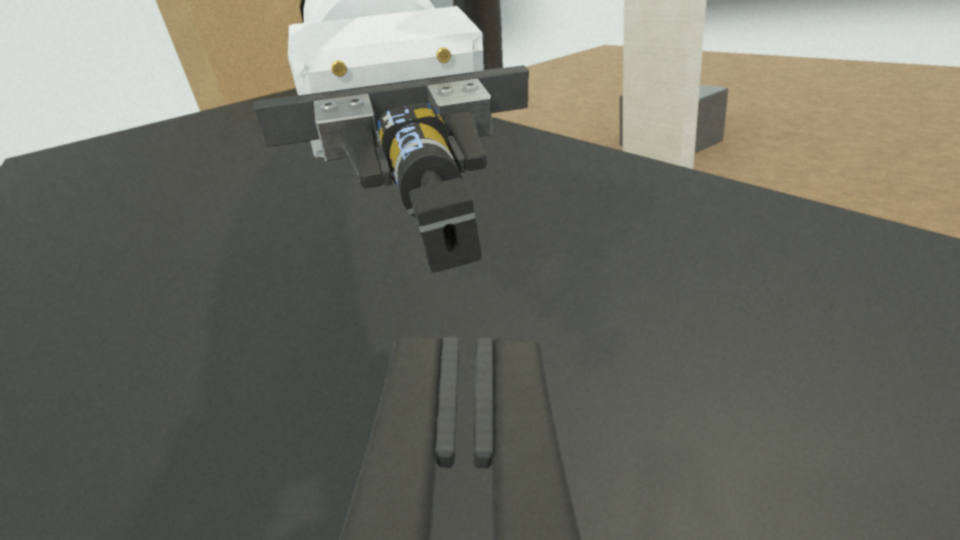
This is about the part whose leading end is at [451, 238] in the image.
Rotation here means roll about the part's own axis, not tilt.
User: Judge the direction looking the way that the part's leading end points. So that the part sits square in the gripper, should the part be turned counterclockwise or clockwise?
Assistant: Counterclockwise

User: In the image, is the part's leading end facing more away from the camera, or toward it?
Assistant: Toward
